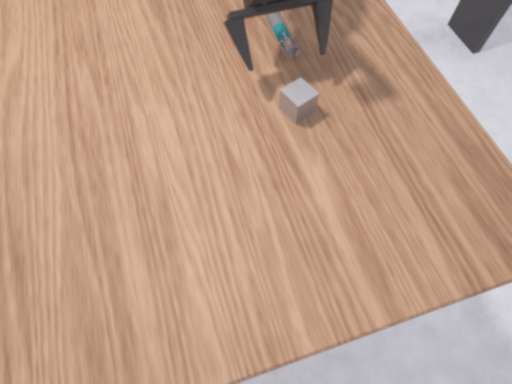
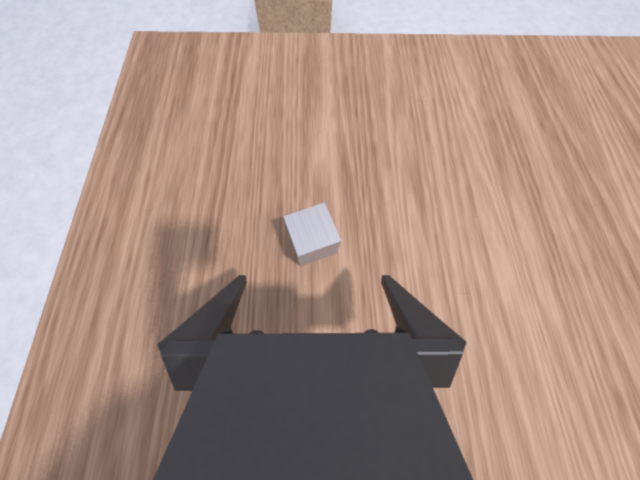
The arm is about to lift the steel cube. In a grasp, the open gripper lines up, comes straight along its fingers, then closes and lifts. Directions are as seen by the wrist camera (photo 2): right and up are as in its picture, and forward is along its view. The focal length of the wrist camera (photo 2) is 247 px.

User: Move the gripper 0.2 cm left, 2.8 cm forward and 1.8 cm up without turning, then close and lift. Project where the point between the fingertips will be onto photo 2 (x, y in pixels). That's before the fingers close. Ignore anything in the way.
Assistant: [311, 243]

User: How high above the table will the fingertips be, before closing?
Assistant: 1.4 cm

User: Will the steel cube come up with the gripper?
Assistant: Yes.
